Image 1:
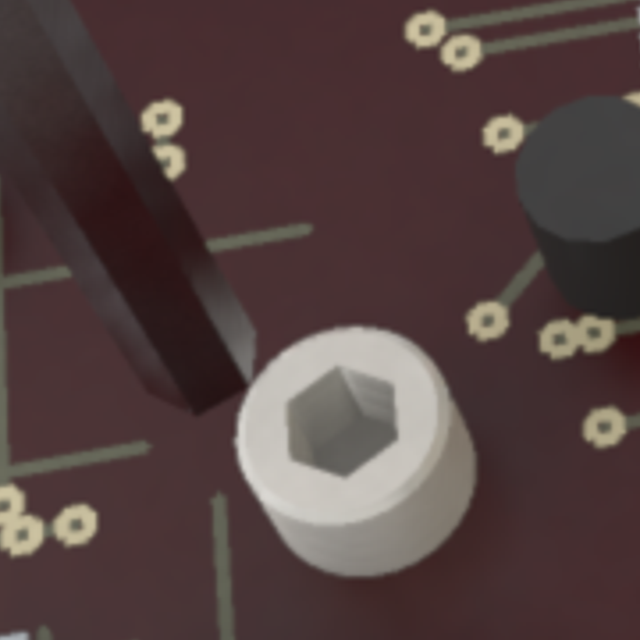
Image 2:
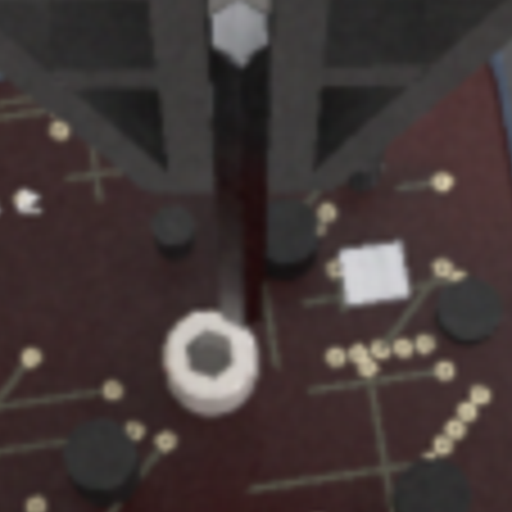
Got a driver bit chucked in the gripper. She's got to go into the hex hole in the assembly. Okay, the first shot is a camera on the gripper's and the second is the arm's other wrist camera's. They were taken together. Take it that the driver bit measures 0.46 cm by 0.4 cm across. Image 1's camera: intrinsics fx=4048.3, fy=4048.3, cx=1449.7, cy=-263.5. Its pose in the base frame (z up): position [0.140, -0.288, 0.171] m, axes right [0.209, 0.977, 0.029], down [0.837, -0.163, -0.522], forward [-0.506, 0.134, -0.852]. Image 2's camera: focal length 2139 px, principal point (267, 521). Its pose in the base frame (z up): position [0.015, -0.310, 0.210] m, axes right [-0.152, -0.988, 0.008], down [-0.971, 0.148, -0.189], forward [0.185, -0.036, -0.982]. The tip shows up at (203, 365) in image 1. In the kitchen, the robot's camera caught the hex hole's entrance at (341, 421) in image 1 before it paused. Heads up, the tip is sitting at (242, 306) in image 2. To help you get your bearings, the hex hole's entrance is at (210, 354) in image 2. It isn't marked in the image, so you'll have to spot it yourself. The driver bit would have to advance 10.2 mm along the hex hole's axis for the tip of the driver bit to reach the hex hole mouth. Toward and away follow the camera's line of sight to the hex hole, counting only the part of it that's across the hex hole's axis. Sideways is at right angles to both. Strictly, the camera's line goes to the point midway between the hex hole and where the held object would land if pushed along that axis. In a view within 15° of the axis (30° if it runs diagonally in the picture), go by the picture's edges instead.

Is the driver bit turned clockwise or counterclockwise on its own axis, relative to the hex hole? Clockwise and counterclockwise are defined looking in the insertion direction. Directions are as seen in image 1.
clockwise
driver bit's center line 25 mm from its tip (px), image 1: (30, 75)
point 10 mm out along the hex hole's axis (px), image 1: (289, 324)
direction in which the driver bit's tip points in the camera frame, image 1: [-0.03, 0.52, 0.85]
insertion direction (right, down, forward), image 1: [-0.03, 0.52, 0.85]
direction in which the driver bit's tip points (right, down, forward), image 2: [-0.01, 0.19, 0.98]
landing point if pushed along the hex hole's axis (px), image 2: (243, 337)
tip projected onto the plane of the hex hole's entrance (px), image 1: (261, 461)
